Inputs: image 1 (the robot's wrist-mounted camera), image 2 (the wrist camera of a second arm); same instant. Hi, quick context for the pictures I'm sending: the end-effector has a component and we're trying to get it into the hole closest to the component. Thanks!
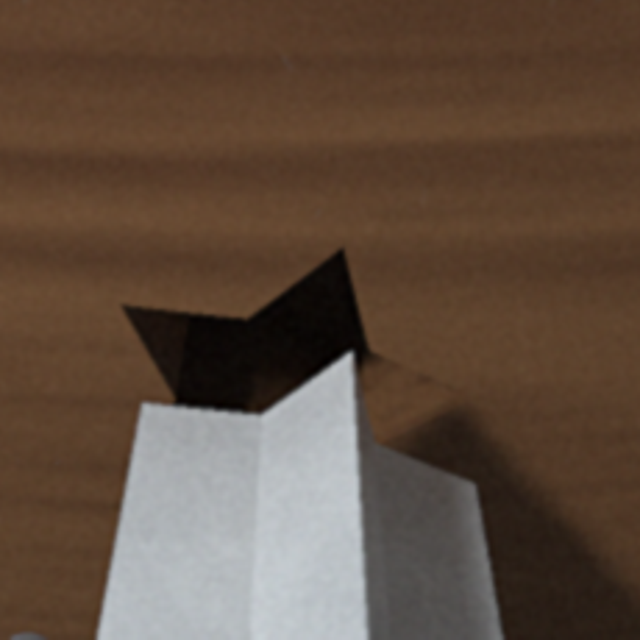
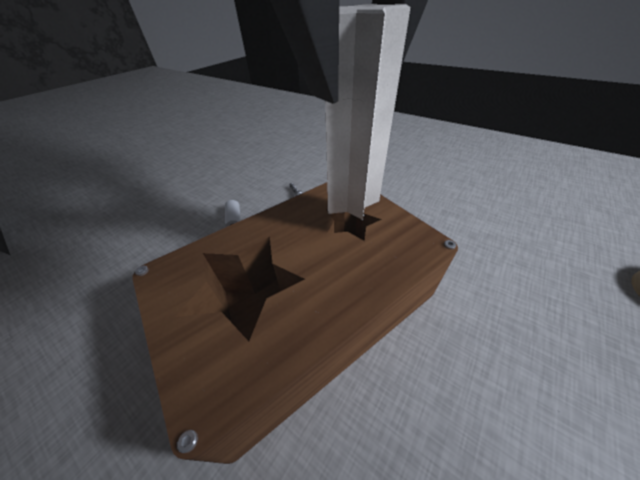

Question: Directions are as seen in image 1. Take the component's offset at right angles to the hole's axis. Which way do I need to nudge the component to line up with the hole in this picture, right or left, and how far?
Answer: Left, 1.4 mm
